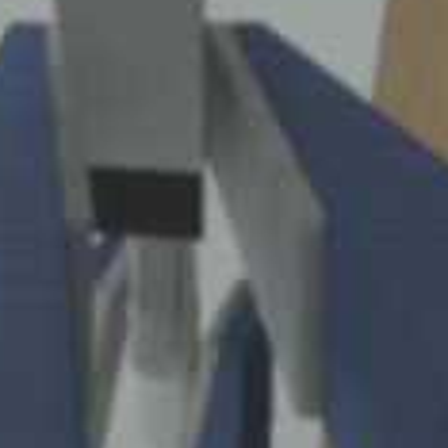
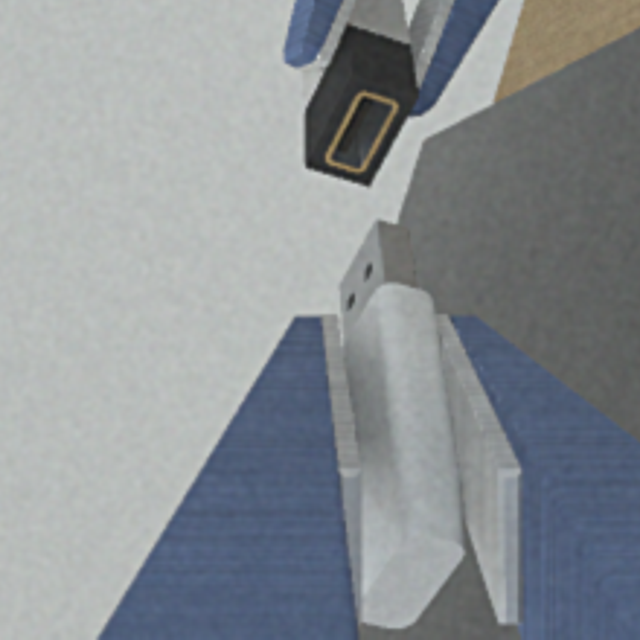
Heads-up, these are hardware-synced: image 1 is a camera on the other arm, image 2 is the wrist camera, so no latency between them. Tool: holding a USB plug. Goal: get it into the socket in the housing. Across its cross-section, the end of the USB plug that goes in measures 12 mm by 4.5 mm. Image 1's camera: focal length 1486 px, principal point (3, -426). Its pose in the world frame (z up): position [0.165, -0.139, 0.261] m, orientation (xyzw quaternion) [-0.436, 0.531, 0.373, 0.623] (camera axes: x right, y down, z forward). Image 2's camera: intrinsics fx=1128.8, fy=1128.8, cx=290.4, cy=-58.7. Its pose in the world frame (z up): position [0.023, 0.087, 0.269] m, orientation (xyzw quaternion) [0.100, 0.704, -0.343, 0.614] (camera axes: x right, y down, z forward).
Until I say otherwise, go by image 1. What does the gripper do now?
It's lined up and straight, so slide it straight in.
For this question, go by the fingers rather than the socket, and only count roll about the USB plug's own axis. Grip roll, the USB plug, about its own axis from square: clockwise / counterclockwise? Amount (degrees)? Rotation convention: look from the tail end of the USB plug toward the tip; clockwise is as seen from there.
clockwise, 21°
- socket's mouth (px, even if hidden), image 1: (148, 139)
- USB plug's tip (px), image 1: (157, 250)
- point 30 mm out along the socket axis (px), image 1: (158, 272)
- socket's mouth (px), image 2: (361, 132)
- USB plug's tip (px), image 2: (373, 256)
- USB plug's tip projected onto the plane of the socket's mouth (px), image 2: (362, 133)
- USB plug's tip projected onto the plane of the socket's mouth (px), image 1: (150, 140)
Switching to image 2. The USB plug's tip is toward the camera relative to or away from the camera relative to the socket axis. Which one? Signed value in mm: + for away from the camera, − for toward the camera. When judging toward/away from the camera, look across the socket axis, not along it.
0.0
